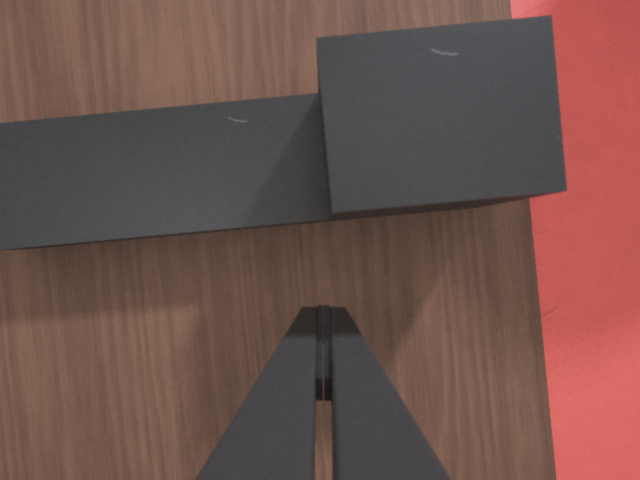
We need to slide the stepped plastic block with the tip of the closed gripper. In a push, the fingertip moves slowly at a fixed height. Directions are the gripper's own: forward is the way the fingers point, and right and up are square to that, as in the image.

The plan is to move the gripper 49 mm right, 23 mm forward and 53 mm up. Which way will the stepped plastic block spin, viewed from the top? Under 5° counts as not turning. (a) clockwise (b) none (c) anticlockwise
c
